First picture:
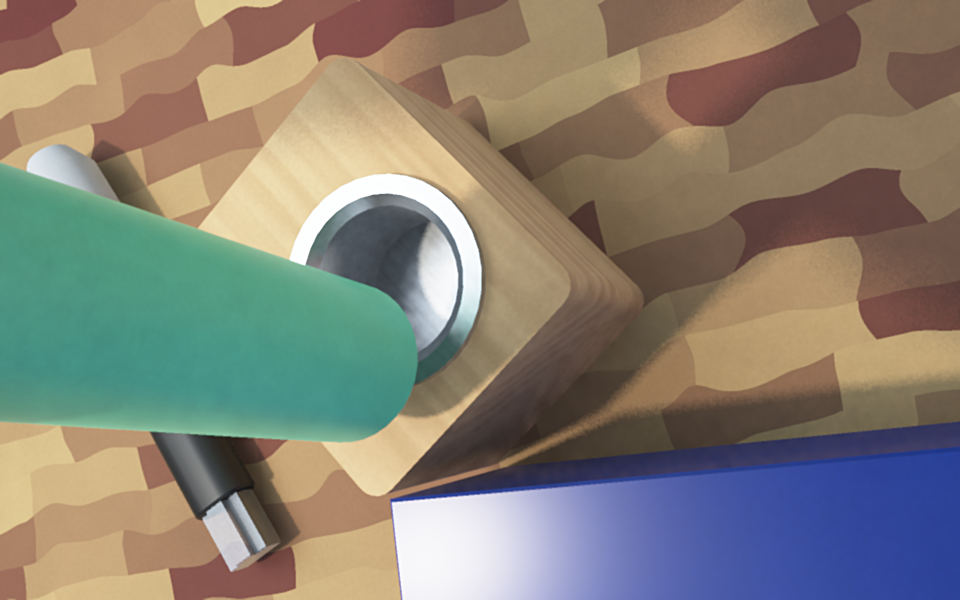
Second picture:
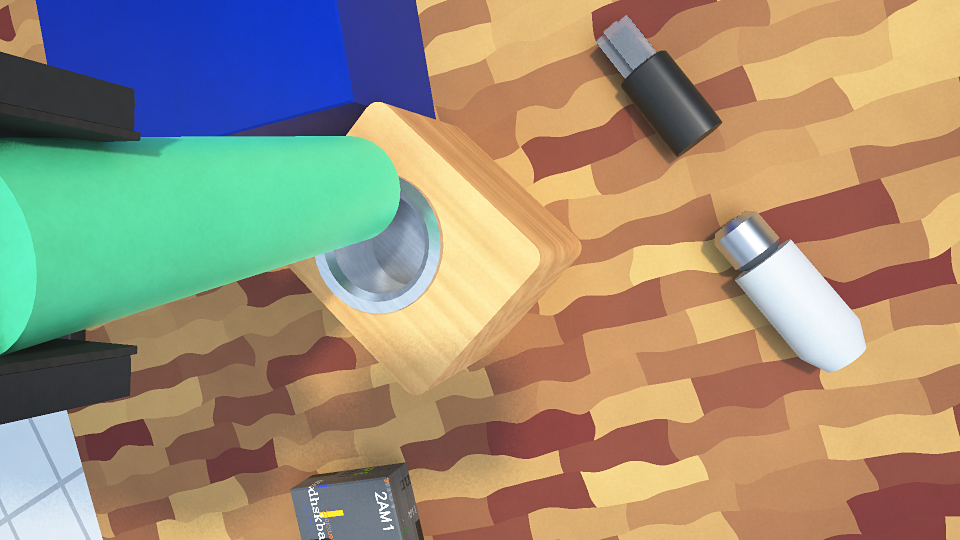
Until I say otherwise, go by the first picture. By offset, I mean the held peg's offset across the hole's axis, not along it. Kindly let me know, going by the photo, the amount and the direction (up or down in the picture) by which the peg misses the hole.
Down, 14.0 mm
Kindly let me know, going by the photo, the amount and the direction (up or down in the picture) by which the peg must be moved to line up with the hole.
Up, 14.0 mm
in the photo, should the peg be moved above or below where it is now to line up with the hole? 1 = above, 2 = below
1
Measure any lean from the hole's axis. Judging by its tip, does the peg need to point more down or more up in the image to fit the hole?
up
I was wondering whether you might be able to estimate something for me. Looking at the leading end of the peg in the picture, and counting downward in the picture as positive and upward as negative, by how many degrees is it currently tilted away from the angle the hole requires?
+6°
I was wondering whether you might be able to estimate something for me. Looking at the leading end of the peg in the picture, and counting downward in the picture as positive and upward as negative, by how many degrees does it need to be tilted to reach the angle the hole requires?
-6°
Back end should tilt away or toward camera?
toward
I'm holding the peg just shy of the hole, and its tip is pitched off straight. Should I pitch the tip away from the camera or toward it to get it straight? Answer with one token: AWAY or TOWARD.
AWAY
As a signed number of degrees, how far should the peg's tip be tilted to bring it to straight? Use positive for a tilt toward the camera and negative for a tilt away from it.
-2°
